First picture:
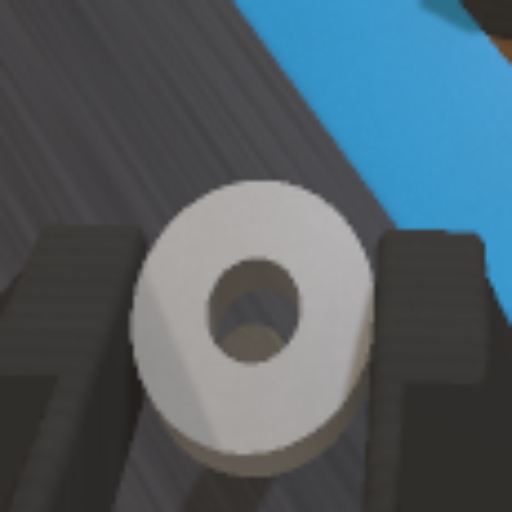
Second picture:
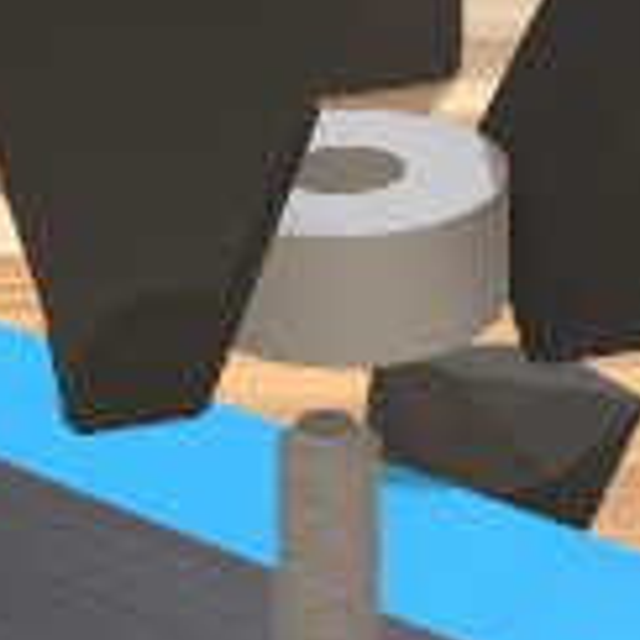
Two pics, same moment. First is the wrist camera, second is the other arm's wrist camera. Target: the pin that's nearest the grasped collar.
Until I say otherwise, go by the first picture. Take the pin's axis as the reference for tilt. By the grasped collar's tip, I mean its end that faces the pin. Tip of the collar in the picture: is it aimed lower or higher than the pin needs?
lower
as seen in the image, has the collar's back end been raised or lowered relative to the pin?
it's been raised.
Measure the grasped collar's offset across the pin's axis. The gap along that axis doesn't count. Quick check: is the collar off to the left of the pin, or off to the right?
It's off to the right.
